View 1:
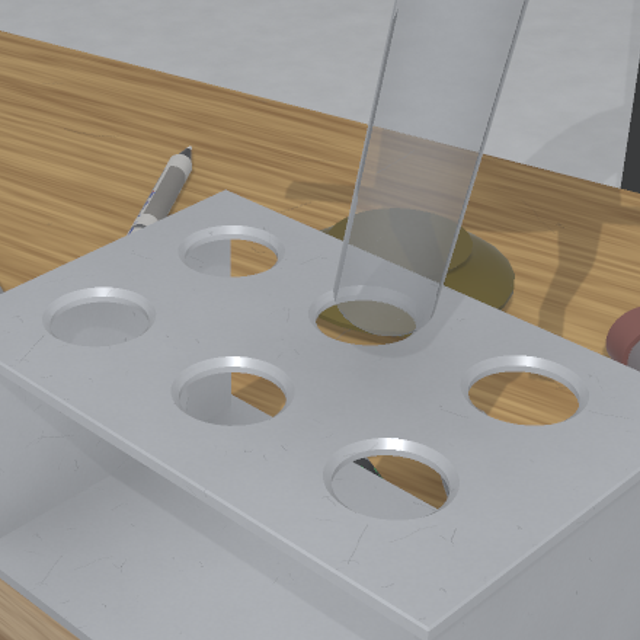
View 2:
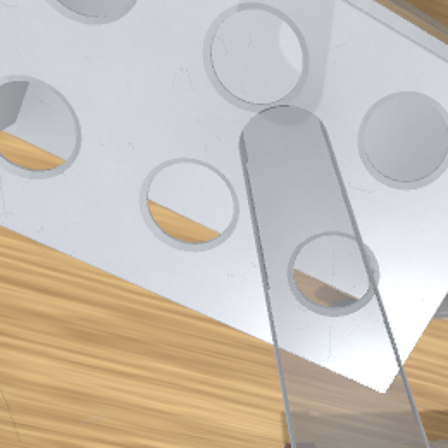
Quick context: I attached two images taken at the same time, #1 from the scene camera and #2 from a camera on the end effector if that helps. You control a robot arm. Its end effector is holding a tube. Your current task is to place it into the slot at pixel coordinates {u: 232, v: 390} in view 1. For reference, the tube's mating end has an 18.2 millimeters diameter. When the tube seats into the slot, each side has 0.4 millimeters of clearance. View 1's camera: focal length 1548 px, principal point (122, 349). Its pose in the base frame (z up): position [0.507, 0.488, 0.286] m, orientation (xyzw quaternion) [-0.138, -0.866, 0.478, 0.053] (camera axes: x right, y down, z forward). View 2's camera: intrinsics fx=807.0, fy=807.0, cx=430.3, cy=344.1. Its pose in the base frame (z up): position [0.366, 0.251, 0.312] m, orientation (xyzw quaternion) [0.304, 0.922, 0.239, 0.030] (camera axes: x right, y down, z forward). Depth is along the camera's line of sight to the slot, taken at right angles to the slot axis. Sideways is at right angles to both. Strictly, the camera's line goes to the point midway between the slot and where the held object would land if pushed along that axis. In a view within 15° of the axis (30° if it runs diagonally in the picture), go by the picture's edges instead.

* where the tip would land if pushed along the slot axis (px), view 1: (380, 359)

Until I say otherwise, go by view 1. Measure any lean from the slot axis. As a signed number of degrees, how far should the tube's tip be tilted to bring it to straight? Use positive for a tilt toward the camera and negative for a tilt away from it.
+20°

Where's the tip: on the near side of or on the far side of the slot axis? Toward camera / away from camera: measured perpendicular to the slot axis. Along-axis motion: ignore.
far side

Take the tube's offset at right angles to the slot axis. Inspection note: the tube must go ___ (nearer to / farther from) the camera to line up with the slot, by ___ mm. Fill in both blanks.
Nearer to, 11.5 mm
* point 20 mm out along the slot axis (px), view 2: (172, 236)
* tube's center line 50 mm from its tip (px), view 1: (437, 90)
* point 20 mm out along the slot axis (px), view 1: (232, 292)
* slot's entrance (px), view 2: (189, 206)
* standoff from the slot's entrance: 12.7 mm
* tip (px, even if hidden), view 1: (384, 298)
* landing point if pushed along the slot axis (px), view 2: (288, 129)

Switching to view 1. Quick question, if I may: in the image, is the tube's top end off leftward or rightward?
It is off 6° rightward.

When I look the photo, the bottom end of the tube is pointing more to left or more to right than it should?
left
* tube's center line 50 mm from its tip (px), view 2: (324, 307)

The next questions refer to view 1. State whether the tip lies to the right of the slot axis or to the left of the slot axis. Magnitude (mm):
right, 26.1 mm

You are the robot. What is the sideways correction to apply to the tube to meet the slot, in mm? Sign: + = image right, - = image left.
-26.1 mm
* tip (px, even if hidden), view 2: (284, 143)

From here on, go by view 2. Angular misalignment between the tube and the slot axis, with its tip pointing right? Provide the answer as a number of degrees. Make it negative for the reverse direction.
-17

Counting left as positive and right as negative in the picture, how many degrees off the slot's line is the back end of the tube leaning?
-17°
